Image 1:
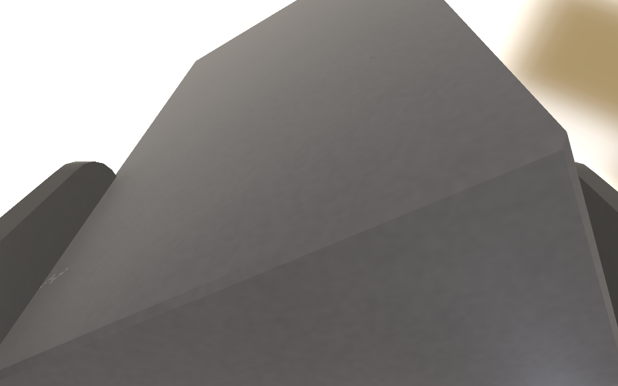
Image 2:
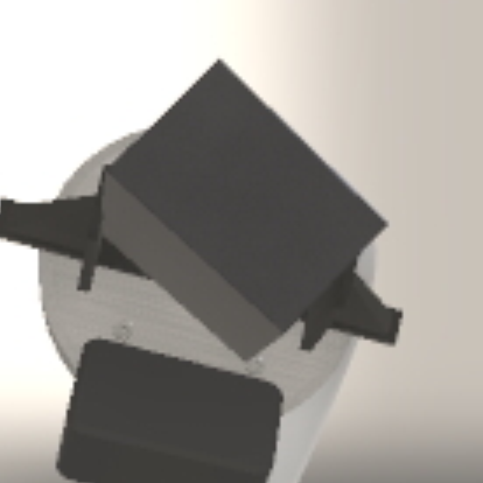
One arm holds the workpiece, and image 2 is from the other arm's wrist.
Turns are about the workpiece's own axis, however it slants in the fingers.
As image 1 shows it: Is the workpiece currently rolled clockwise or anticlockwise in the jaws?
anticlockwise
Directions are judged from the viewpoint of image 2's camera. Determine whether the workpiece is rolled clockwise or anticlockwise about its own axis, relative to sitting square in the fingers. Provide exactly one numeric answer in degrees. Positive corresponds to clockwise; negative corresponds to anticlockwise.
+29
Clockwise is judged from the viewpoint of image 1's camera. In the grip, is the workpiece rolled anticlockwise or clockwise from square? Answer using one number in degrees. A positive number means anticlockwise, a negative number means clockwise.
+29
